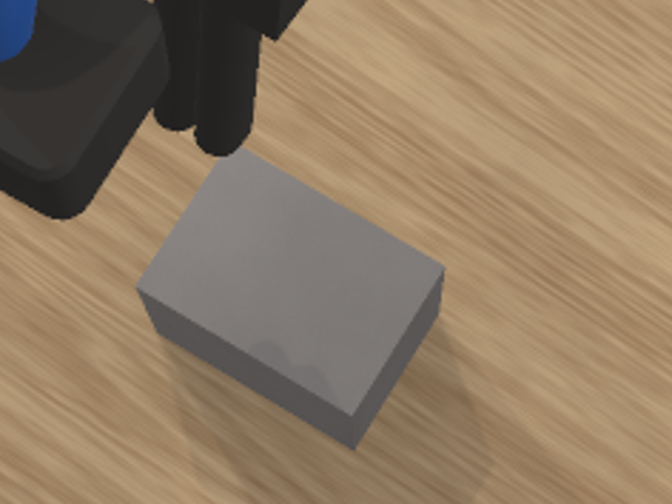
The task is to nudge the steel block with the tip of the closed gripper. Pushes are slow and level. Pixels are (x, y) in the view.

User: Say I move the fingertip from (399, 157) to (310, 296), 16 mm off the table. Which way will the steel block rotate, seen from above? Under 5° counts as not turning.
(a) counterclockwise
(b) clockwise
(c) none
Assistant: c
